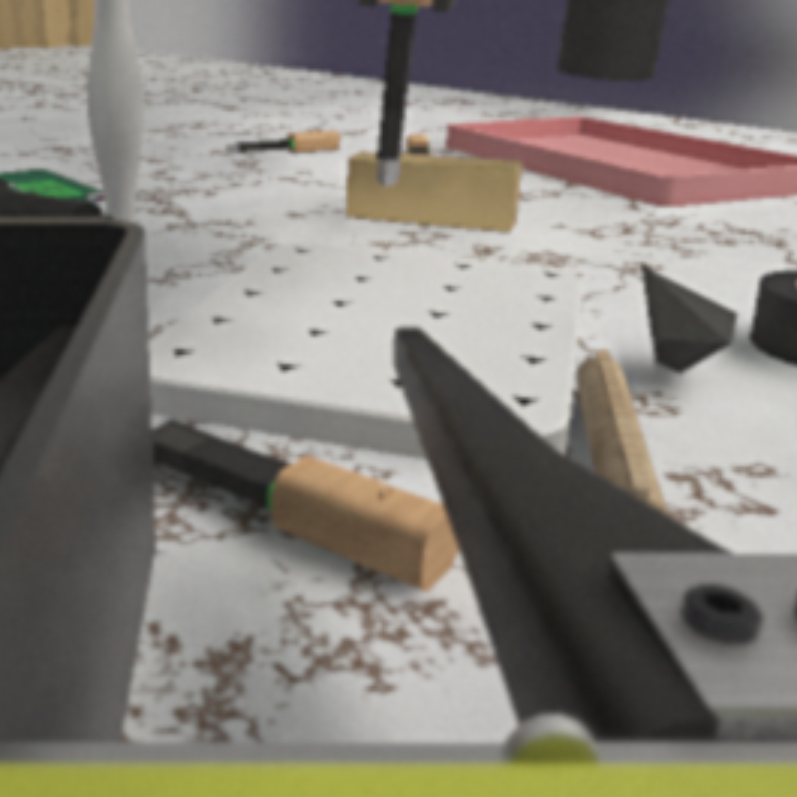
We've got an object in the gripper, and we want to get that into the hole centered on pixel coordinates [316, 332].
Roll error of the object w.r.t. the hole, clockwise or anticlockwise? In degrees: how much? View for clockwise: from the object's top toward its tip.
Hard to tell from this view: somewhere between 22° clockwise and 41° anticlockwise. A closer look or another angle would help.
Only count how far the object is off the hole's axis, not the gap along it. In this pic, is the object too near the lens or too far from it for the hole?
Too near
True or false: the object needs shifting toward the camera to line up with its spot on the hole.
False
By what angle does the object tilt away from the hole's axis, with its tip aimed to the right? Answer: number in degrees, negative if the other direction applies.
-3
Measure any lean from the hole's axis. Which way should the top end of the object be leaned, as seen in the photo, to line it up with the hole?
Left
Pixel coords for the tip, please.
(386, 183)
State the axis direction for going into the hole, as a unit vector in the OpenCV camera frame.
[0.00, 0.95, 0.31]
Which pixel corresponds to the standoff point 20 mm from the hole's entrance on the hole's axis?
(318, 252)
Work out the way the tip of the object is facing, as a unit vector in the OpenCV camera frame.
[-0.04, 0.92, 0.39]
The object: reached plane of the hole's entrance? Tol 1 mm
no
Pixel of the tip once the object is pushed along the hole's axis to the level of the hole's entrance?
(378, 341)
